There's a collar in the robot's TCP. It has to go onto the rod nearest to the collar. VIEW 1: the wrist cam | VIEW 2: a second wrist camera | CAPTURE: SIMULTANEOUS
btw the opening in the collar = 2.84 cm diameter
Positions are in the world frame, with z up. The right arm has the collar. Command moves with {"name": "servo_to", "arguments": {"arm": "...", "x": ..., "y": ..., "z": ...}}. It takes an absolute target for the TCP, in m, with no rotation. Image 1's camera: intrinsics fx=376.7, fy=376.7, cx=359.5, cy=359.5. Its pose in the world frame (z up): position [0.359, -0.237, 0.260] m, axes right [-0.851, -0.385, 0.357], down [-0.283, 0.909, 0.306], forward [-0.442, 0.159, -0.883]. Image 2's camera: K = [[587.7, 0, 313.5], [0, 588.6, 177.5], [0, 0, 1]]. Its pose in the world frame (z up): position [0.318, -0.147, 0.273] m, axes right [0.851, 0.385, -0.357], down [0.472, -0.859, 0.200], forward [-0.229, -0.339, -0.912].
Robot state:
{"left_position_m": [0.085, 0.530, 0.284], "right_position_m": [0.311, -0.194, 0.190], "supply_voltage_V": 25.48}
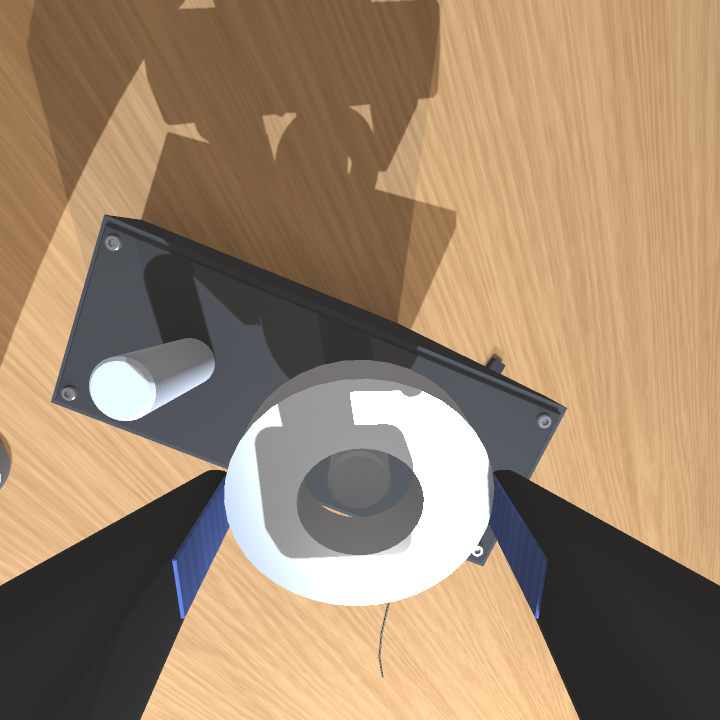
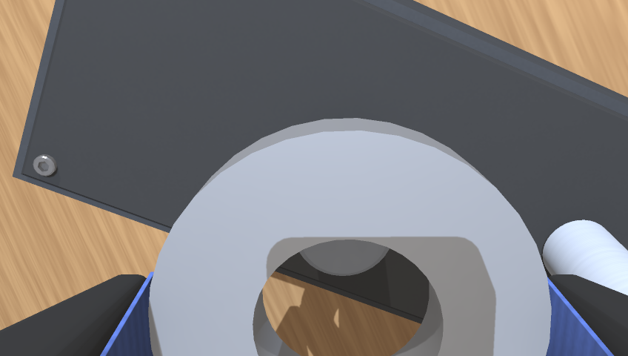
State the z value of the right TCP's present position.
0.190

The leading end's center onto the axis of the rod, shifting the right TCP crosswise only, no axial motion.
{"name": "servo_to", "arguments": {"arm": "right", "x": 0.308, "y": -0.187, "z": 0.191}}

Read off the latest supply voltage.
25.48 V
